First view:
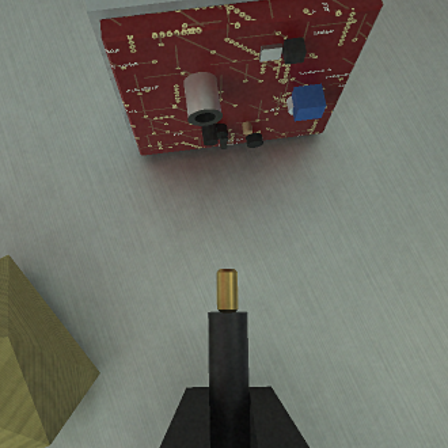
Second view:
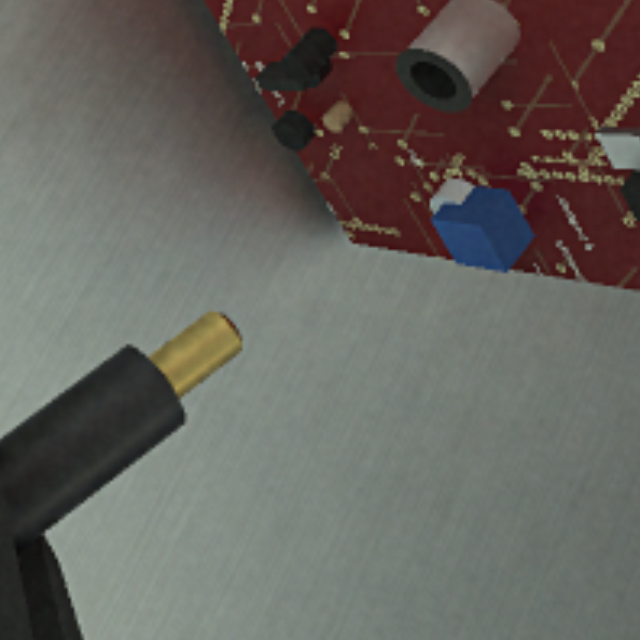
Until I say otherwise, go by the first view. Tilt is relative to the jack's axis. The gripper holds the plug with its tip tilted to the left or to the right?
The tip is tilted to the right.
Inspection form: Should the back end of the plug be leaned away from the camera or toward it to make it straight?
The back end should be leaned 8° toward the camera.
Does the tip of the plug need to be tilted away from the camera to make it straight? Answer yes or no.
yes
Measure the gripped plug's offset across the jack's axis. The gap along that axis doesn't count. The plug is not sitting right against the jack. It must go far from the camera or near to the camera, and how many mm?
Far from the camera, by 1.4 mm.
